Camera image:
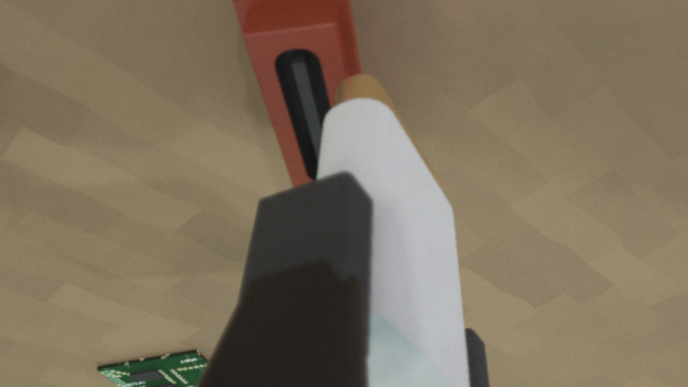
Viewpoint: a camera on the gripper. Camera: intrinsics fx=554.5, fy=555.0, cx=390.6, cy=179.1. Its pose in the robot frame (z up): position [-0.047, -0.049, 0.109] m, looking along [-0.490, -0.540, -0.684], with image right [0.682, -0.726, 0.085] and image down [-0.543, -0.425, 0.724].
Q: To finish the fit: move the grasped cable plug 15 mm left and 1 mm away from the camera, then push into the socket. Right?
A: Not yet. Tilt the grasped cable plug's back end 5 degrees right, pivoting on its leading end. Roll it 20 degrees clockwise, as seen from its back end. Then make that move, and guide it straight in.
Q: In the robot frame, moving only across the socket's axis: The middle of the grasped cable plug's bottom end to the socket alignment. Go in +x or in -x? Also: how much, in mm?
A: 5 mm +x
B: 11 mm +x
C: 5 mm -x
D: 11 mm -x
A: D
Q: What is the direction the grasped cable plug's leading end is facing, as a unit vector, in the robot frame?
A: [0.07, -0.05, -1.00]
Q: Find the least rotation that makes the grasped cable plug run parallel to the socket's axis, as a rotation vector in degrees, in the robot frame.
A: [3, 4, 0]
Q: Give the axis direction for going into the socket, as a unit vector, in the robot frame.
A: [0.00, 0.00, -1.00]
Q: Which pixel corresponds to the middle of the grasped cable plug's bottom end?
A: [393, 142]
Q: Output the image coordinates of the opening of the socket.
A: [312, 123]
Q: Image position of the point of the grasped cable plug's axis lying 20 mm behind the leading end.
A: [394, 226]
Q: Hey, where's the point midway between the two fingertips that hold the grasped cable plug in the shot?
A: [391, 283]
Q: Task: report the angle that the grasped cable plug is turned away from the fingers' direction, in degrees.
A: 0
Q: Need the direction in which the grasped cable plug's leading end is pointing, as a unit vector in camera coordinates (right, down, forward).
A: [0.00, -0.74, 0.67]
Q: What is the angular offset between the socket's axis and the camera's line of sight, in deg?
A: 41
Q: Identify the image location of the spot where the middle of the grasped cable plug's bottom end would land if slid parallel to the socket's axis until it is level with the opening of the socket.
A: [390, 115]
